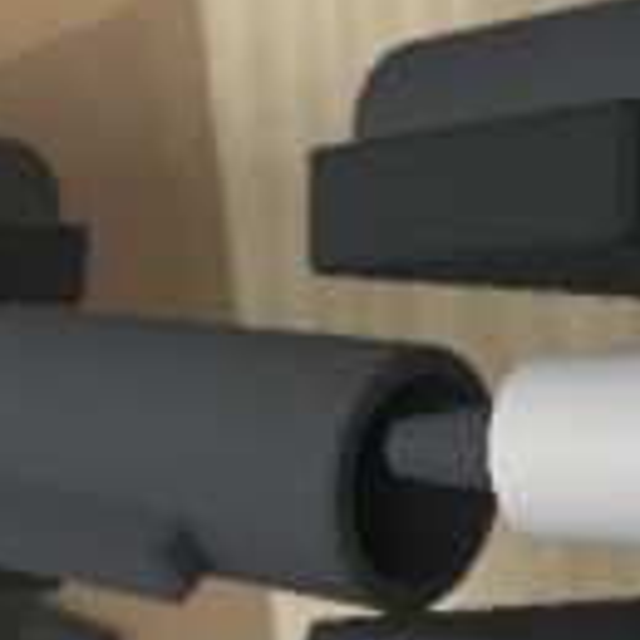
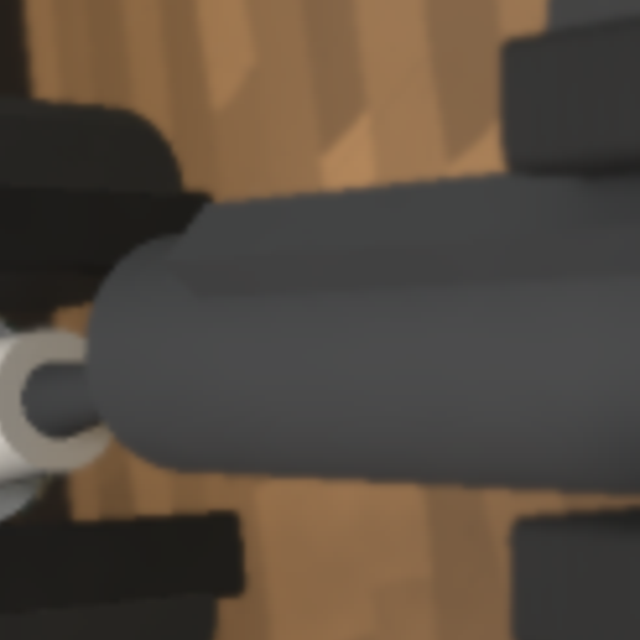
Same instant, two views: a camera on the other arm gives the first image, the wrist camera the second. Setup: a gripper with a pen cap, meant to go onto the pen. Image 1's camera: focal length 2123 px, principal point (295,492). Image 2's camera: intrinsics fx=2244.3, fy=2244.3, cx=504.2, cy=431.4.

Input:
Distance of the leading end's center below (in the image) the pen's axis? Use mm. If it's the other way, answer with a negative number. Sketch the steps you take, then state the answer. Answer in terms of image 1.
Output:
Leading end at (423,480), pen at (405,447)
Gap along the axis ≈ 1.3 mm
Pushed straight on, it lands at (445,480)
Its miss has a component of 32.8 px toward the bottom of the picture
Scale that way ≈ 22.85 px/mm
Offset = 32.8 / 22.85 = 1.4 mm
So: 1.4
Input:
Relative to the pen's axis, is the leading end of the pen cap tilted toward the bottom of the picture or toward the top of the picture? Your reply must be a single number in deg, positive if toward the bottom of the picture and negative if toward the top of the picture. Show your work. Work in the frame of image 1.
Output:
Leading end at (423,480)
20 mm back along its center line: (122,435)
If it were straight, that would be at (118,476)
The difference has a component of 40.5 px toward the top of the picture
At about 19.6 px/mm, that's 40.5 / 19.6 = 2.1 mm
Its tail end leans asin(2.1 / 20) = 6° that way, so its leading end points toward the bottom of the picture
So: 6
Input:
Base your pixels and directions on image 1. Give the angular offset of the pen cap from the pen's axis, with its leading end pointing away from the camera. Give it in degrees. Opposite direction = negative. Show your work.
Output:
Leading end at (423,480)
20 mm back along its center line: (122,435)
If it were straight, that would be at (118,476)
The difference has a component of 2.2 px further from the camera
At about 14.44 px/mm, that's 2.2 / 14.44 = 0.2 mm
Its tail end leans asin(0.2 / 20) = 1° that way, so its leading end points nearer to the camera
So: -1
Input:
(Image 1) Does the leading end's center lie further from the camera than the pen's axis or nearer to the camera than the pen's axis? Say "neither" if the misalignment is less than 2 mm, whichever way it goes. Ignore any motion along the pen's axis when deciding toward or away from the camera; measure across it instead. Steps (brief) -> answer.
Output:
Image 1: leading end at (423,480), pen at (405,447)
Image 2: leading end at (186,353), pen at (128,385)
Let g be the gap along the axis, d the offset away from image 1's camera, and s the offset downward in image 1
s ≈ 1.4 mm
In image 1 it looks -0.8 mm out along the axis: 0.77 g - 0.64 d + 0.01 s = -0.8
In image 2 it looks 3.2 mm out along the axis: 0.52 g + 0.85 d + 0.11 s = 3.2
Solving: g = 1.3 mm, d = 2.8 mm
So: further
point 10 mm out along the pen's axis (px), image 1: (239,447)
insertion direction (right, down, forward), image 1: [0.74, 0.02, -0.68]
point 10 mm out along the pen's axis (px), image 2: (237,364)
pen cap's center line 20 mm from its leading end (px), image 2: (431,349)
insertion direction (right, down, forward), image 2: [-0.64, 0.09, 0.76]
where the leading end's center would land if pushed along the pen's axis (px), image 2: (172,356)
